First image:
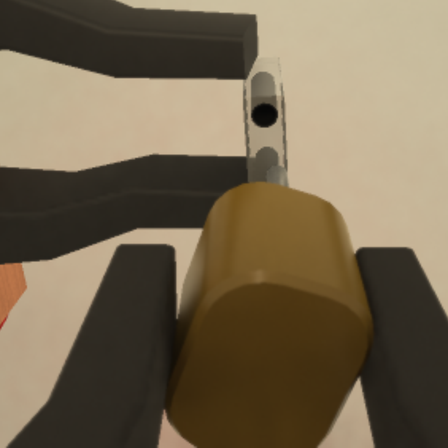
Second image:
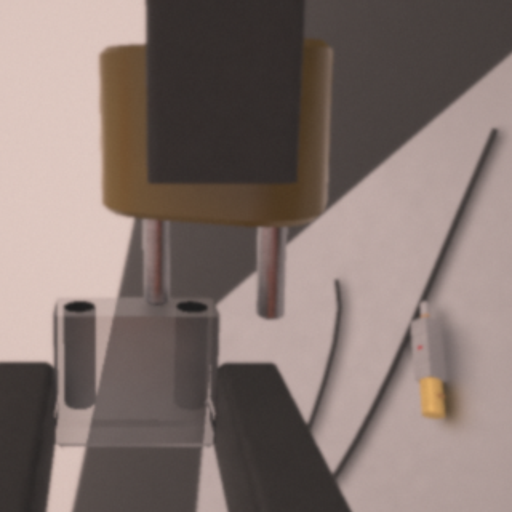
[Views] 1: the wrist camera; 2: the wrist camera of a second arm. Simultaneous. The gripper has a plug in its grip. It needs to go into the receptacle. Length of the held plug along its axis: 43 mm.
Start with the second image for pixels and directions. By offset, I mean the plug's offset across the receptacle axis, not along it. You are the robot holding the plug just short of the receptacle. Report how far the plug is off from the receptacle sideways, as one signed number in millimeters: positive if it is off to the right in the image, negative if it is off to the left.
+13 mm

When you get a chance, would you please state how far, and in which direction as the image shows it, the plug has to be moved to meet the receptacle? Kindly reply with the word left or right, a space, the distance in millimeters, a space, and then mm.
left 13 mm

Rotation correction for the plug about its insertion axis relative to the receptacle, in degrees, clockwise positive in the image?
-22

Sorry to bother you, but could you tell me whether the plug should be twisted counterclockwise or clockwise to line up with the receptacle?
Counterclockwise

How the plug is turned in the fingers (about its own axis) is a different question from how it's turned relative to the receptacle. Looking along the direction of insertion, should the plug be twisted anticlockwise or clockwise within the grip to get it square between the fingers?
anticlockwise
